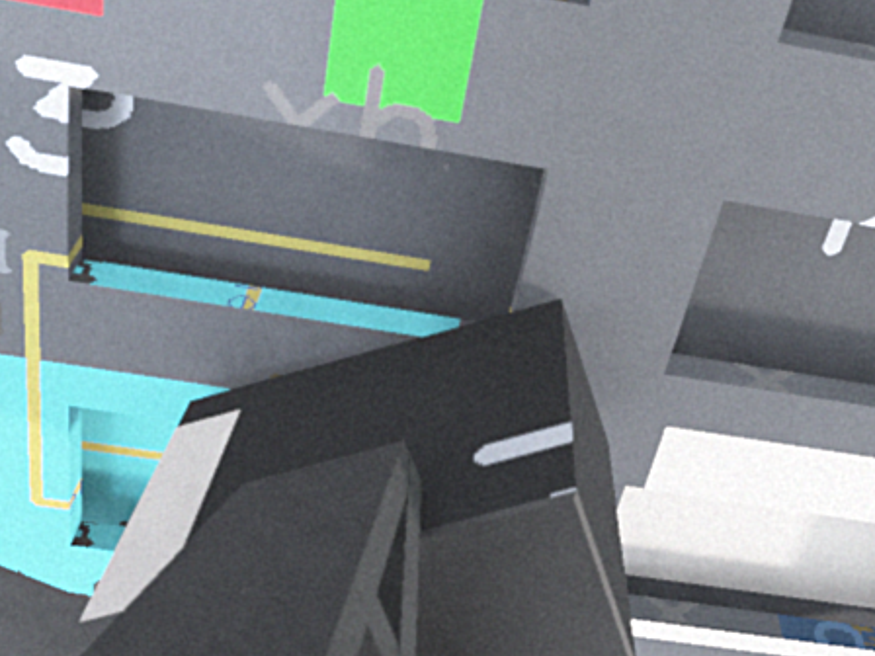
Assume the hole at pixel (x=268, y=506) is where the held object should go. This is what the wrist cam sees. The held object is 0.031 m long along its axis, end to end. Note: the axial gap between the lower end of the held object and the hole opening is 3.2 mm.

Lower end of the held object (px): (402, 419)
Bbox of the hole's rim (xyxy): [68, 405, 476, 595]
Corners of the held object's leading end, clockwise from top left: (190, 398), (561, 296), (608, 440), (254, 535)
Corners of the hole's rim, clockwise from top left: (68, 405), (476, 464), (444, 595), (69, 546)
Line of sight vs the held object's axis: 36°
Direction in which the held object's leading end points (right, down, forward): [-0.04, -0.31, 0.95]
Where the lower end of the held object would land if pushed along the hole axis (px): (406, 398)
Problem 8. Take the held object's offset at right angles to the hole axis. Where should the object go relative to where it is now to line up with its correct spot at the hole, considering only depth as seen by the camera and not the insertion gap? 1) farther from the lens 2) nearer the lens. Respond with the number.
1
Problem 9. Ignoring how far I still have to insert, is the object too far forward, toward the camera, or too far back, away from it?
It's too far forward.
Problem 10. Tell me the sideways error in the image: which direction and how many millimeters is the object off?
Right, 13 mm
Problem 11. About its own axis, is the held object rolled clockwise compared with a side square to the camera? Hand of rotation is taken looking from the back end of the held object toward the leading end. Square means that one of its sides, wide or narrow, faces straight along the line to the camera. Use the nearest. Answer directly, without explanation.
No
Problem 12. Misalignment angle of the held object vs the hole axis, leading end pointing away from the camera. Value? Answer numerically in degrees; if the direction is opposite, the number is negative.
10
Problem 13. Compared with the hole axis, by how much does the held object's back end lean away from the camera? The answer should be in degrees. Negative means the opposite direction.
-10
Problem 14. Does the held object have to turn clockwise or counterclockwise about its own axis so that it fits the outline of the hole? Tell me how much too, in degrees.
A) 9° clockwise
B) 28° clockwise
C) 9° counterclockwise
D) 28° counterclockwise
B
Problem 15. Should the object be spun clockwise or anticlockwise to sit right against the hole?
clockwise
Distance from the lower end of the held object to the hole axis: 25 mm
